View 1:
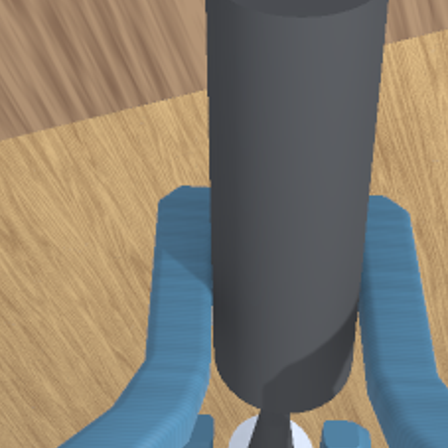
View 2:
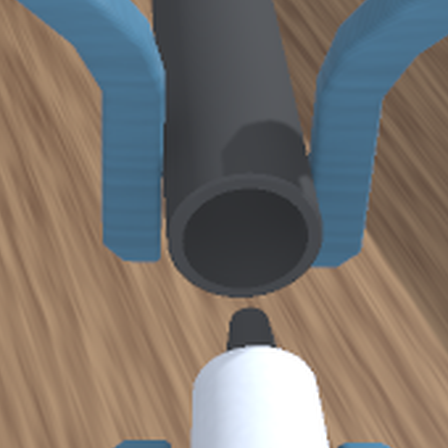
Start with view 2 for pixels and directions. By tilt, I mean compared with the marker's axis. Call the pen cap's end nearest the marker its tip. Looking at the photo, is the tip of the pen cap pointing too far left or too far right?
It's pointing too far right.

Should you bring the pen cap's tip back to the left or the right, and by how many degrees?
The left, 2°

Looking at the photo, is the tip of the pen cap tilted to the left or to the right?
To the right.
